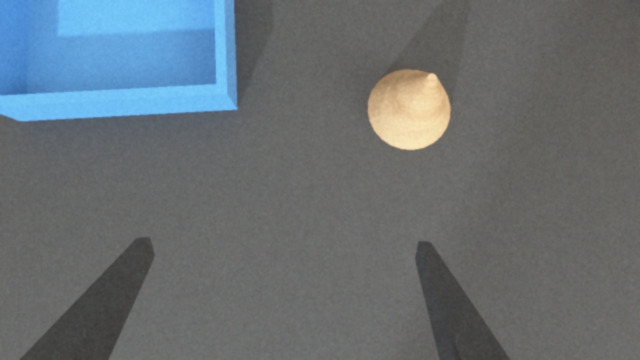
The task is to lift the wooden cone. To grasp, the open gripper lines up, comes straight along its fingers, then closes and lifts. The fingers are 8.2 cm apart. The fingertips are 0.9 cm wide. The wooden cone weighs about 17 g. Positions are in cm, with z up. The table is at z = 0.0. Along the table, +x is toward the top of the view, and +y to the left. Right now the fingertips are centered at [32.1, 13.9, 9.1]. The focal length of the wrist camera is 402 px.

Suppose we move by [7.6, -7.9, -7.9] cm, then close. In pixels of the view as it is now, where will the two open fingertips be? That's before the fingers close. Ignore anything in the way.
[370, 95] and [524, 98]

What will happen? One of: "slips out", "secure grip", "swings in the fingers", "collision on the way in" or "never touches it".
secure grip

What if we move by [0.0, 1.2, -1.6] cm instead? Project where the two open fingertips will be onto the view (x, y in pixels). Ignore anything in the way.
[136, 244] and [371, 247]

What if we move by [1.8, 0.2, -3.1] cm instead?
[183, 196] and [391, 199]
